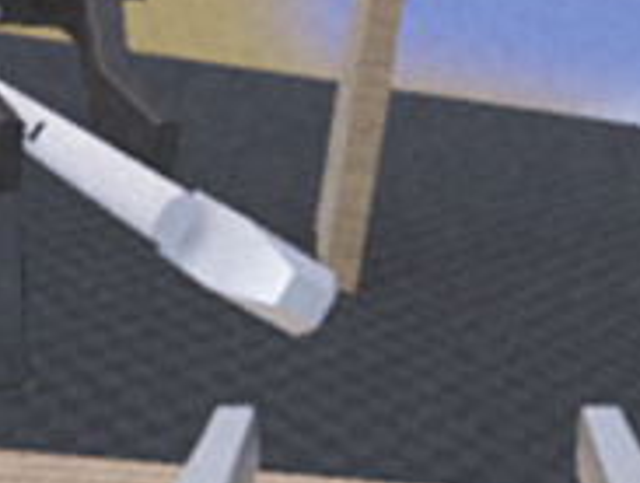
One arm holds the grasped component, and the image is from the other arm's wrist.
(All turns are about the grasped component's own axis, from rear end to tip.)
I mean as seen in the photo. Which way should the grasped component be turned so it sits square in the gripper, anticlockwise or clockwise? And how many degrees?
30° anticlockwise
